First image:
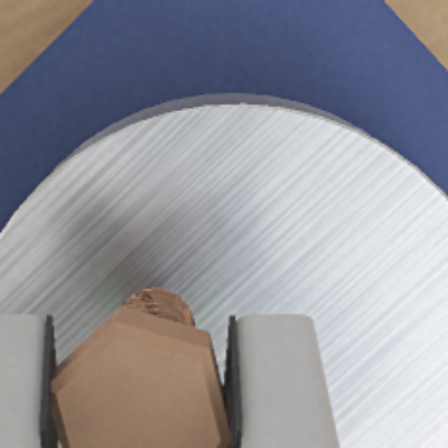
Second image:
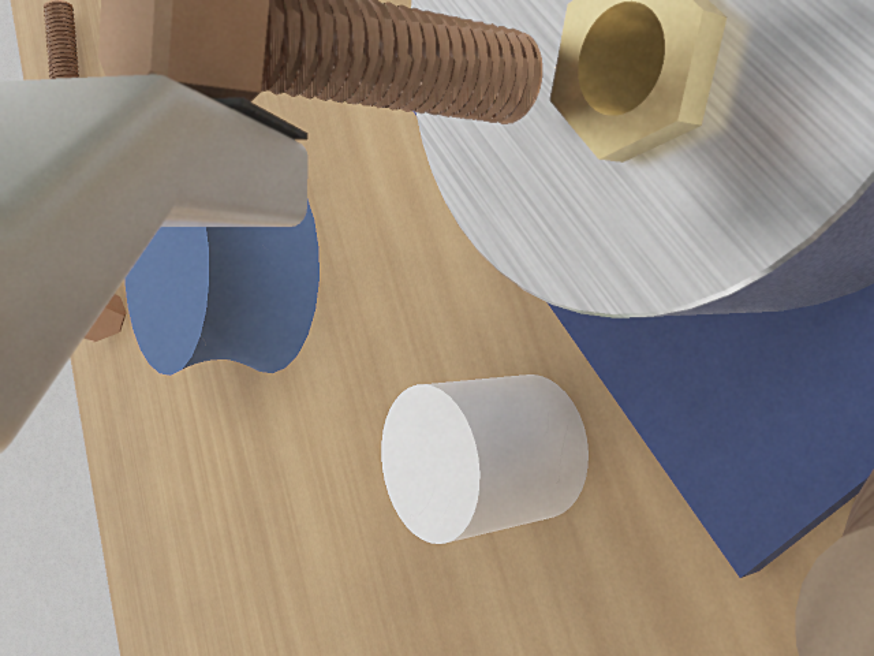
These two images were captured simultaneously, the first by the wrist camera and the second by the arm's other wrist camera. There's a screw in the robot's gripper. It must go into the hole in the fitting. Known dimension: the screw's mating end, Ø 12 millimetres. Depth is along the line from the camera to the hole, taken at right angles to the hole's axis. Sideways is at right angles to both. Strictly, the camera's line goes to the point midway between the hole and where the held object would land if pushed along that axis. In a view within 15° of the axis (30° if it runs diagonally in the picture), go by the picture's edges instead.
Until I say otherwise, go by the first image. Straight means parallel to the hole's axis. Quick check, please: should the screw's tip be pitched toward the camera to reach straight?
Yes
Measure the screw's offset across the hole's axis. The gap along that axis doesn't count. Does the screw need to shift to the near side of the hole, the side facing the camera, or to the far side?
far
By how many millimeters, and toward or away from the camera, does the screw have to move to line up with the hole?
15.0 mm away from the camera.
